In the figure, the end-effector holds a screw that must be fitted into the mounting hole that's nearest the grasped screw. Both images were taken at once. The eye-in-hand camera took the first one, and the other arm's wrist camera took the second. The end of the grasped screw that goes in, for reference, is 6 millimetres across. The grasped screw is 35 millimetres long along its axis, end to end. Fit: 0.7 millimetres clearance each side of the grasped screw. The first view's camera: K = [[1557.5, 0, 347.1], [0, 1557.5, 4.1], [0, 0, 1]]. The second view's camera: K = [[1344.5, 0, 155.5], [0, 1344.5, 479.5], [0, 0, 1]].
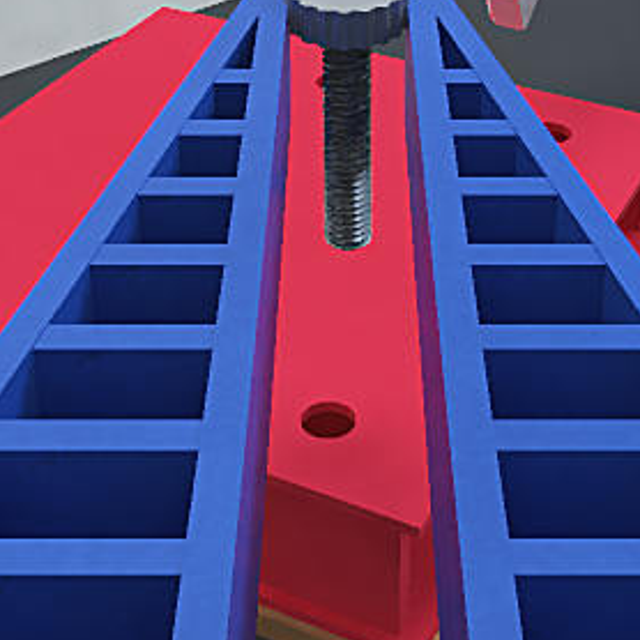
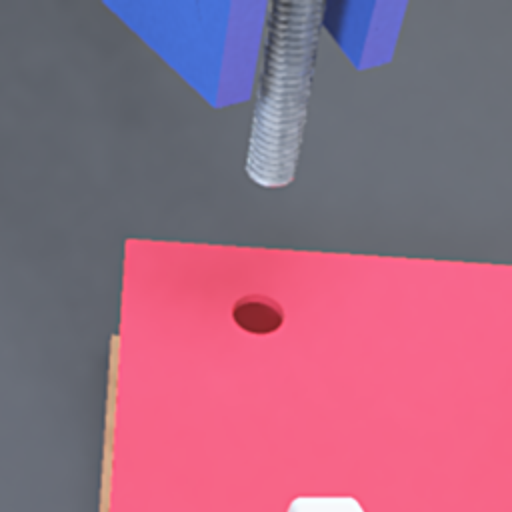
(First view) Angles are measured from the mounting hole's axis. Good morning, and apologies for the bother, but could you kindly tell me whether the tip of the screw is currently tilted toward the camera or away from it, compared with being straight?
Away
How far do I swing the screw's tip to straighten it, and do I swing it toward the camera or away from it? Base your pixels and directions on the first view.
2°, toward the camera
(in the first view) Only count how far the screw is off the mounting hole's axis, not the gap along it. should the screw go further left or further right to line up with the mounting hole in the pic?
further left
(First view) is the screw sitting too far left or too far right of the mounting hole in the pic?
too far right
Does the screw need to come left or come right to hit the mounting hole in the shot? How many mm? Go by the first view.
Left, 3 mm
